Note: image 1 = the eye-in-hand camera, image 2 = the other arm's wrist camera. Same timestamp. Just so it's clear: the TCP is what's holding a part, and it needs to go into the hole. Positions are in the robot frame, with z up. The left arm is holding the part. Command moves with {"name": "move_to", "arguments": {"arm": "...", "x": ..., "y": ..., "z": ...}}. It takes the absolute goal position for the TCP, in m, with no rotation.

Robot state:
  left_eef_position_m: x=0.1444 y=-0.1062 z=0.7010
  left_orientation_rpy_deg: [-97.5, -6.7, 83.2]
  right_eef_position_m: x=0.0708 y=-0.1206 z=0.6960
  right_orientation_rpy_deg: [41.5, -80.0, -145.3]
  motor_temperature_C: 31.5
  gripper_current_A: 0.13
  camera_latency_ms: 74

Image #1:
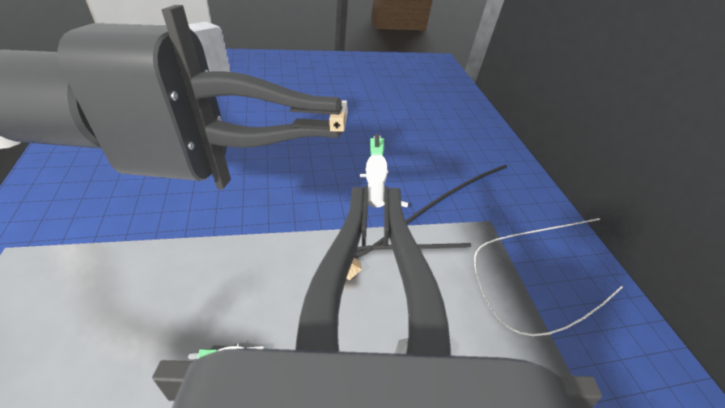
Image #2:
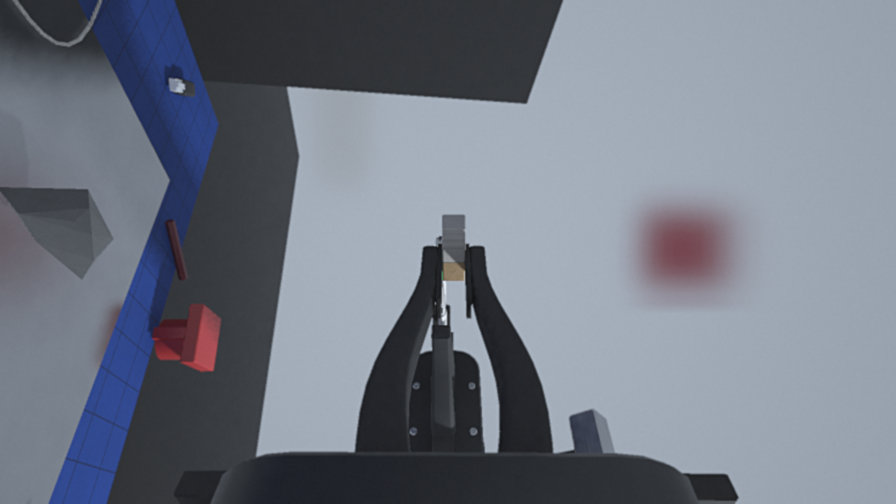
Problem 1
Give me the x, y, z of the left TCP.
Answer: x=0.1444 y=-0.1062 z=0.7010

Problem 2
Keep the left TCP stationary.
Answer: {"name": "move_to", "arguments": {"arm": "left", "x": 0.1444, "y": -0.1062, "z": 0.7010}}
